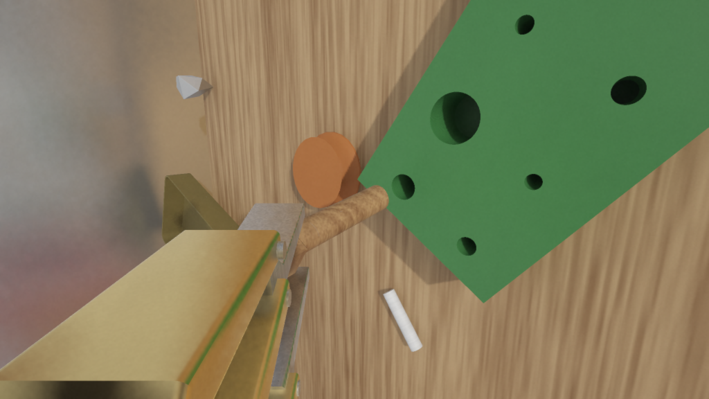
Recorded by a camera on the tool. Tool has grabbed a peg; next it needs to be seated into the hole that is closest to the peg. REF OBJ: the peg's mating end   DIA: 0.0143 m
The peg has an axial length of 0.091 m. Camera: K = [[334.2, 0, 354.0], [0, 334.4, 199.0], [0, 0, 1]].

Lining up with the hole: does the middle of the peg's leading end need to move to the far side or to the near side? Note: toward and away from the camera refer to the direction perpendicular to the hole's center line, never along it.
near side

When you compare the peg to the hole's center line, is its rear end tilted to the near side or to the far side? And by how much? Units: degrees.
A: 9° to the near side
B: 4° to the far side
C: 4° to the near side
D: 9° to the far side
D

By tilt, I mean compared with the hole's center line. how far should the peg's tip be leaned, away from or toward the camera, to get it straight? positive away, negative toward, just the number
+9°

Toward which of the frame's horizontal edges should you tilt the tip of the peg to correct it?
Toward the bottom edge

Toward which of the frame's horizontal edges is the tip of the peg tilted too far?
Toward the top edge
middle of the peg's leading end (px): [378, 197]
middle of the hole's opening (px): [403, 187]
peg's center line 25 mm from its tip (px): [347, 213]
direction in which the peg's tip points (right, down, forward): [0.67, -0.32, 0.67]
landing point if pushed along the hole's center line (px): [401, 187]
